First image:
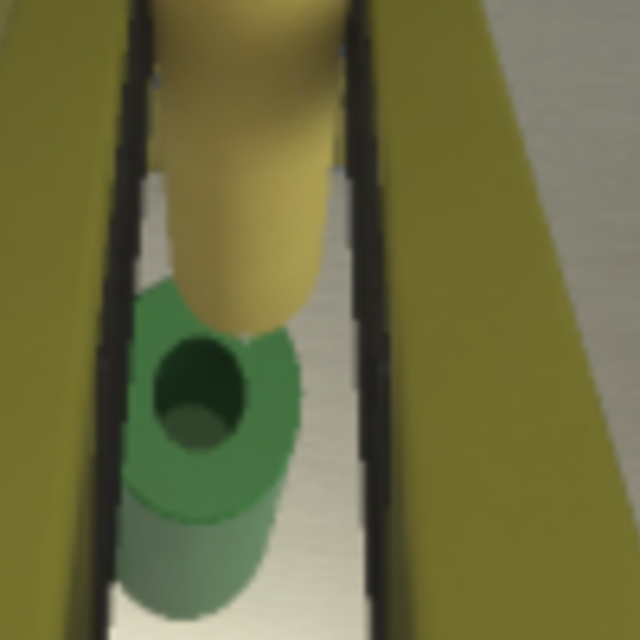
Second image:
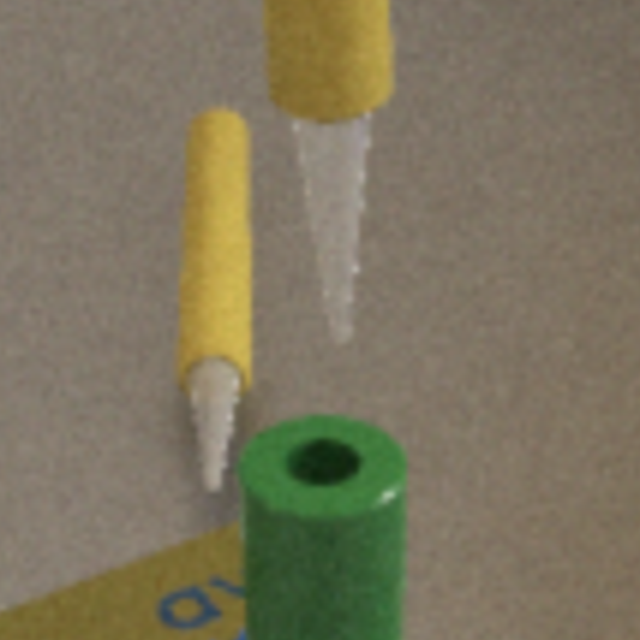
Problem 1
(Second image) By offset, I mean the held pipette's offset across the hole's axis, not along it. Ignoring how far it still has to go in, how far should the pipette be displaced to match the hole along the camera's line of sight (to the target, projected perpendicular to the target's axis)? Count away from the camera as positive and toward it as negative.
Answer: -3.1 mm

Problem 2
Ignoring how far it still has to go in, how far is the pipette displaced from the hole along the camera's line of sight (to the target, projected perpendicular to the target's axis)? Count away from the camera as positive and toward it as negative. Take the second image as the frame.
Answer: +3.1 mm

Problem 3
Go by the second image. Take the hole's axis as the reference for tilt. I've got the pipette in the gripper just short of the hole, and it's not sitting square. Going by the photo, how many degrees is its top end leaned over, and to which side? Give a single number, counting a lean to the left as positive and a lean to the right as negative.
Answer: 1.6°

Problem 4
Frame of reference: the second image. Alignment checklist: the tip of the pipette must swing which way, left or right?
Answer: left

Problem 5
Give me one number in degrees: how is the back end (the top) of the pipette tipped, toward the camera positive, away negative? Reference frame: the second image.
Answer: +1.5°

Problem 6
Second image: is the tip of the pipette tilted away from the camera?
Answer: yes

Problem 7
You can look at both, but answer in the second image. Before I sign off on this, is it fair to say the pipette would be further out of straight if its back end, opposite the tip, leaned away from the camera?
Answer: No

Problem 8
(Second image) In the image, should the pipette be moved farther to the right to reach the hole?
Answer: No

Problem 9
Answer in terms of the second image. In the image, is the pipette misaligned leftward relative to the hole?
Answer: No

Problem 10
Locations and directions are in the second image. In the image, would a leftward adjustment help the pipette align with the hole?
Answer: Yes
